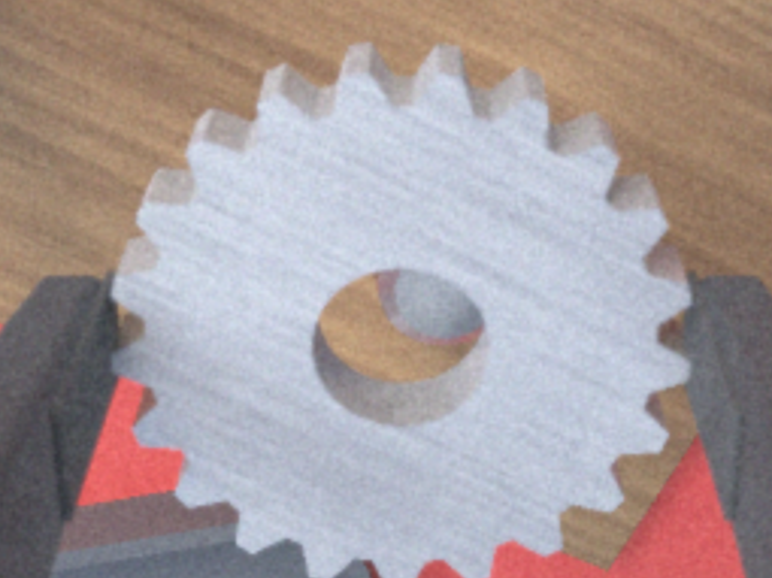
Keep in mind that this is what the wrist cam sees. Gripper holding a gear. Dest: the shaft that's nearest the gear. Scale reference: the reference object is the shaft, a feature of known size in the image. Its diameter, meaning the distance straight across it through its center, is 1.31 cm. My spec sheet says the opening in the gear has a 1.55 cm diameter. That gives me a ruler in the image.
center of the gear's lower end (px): [401, 308]
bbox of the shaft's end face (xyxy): [395, 240, 502, 338]
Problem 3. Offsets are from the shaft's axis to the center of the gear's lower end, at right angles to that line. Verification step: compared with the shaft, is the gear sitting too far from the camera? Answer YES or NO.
NO
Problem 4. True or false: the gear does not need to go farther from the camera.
False
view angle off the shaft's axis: 26°
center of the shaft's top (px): [449, 289]
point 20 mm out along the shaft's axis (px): [481, 390]
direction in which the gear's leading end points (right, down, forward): [0.00, -0.41, 0.91]
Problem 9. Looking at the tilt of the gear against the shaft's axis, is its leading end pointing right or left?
right
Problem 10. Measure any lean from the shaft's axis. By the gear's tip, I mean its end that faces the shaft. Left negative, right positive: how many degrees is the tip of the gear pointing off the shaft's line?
7°
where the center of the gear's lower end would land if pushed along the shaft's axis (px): [396, 287]
